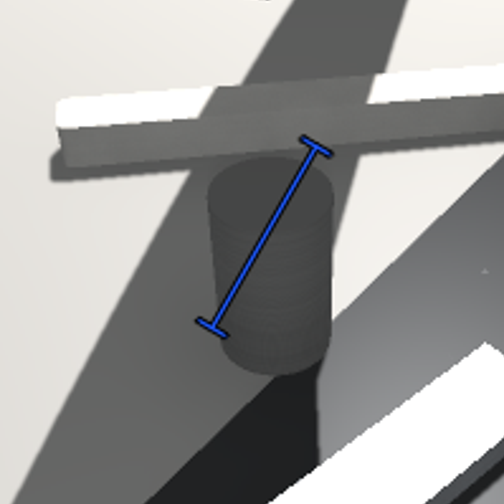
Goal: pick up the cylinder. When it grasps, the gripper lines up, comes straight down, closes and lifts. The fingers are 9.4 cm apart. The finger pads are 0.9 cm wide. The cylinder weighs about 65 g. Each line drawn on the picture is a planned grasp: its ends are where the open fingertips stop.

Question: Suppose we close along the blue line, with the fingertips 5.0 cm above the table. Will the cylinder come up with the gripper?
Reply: Yes
